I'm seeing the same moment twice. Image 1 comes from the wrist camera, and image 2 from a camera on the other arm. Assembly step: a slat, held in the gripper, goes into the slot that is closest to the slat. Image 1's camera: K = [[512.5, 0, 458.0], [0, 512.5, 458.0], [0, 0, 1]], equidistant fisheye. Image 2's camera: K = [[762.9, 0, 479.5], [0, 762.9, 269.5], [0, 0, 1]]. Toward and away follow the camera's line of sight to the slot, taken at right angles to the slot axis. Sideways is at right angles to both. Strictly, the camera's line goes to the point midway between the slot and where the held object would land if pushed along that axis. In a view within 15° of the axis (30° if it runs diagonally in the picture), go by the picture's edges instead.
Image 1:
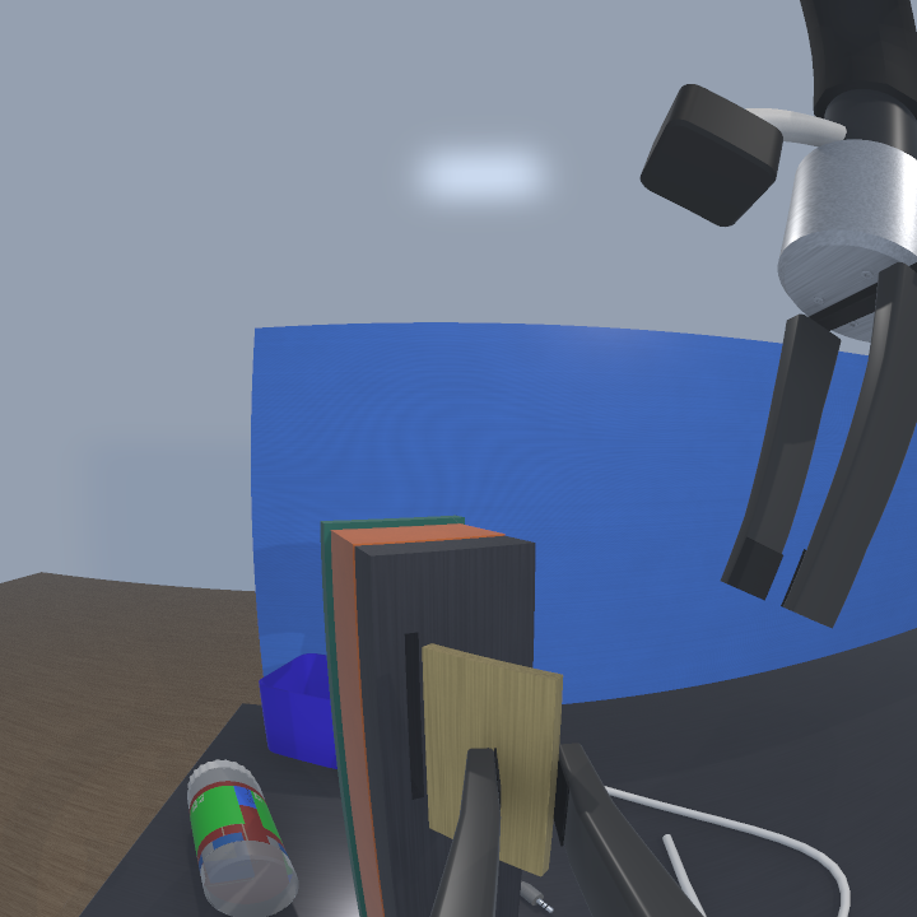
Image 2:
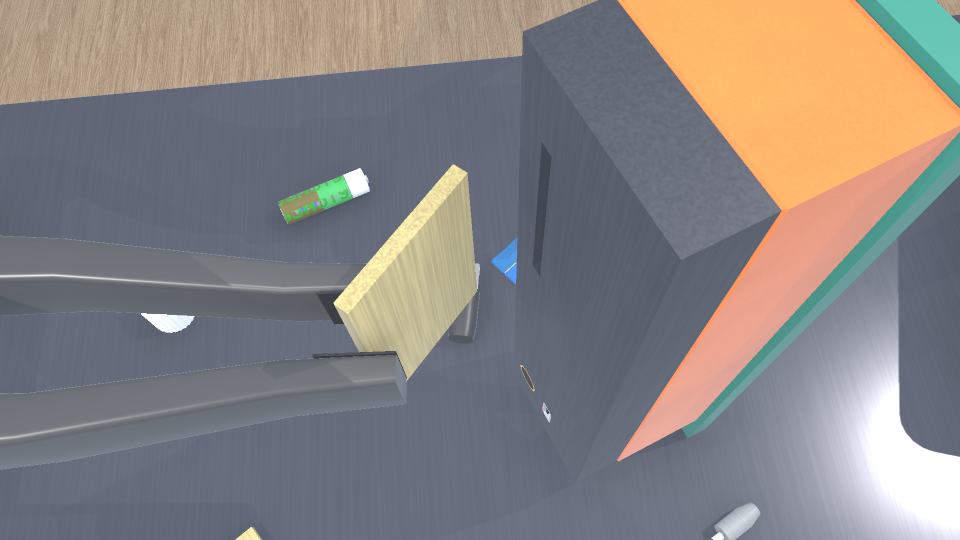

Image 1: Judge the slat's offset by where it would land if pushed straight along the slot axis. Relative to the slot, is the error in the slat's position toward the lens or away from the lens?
Toward the lens
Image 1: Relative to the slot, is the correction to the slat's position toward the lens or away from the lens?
Away from the lens
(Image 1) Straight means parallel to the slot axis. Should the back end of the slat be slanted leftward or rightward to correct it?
It should be slanted leftward.
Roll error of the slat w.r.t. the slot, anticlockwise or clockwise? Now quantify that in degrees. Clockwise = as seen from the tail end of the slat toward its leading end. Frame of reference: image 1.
0°
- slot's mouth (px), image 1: [414, 722]
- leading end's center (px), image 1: [429, 744]
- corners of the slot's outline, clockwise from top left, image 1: [404, 633], [418, 632], [424, 797], [412, 799]
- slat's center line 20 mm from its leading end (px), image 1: [484, 765]
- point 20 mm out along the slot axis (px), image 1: [437, 750]
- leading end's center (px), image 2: [467, 236]
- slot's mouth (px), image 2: [540, 218]
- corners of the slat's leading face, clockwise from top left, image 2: [453, 163], [468, 172], [477, 290], [466, 283]
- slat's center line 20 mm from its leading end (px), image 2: [420, 293]
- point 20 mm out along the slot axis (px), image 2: [474, 249]
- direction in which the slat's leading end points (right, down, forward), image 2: [0.59, -0.74, 0.33]
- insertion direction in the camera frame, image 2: [0.89, -0.42, 0.16]
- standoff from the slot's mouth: 20.5 mm
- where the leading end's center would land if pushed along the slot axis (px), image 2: [536, 204]
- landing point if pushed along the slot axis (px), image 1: [406, 715]
